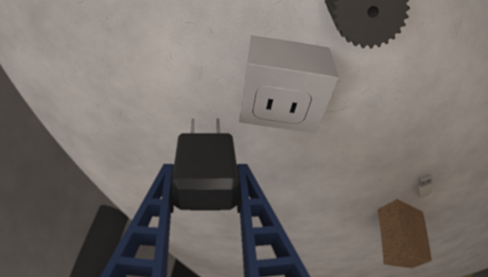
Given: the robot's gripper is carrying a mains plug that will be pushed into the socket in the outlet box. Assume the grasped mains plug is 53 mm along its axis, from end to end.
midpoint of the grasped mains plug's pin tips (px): [205, 123]
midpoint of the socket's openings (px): [281, 106]
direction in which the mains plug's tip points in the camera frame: [0.00, -0.44, 0.90]
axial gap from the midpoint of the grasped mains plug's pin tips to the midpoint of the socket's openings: 10.6 mm
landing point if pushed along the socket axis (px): [209, 109]
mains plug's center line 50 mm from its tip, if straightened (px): [180, 209]
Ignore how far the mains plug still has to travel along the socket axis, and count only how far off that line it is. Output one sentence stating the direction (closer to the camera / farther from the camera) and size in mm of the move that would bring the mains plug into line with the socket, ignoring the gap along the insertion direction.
Move it 9.8 mm closer to the camera.
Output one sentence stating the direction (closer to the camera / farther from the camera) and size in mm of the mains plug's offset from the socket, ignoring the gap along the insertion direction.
The mains plug is 9.8 mm farther from the camera.
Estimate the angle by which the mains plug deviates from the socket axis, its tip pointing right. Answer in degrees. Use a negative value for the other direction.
-11
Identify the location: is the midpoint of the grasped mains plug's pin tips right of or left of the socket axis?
left
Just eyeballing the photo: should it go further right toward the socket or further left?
It should go further right.
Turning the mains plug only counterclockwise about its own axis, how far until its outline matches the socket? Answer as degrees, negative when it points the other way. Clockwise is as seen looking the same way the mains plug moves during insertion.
-2
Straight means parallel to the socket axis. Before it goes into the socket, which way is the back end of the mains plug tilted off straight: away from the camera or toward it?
The back end is tilted 15° toward the camera.
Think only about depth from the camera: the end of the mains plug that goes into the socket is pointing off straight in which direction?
Away from the camera
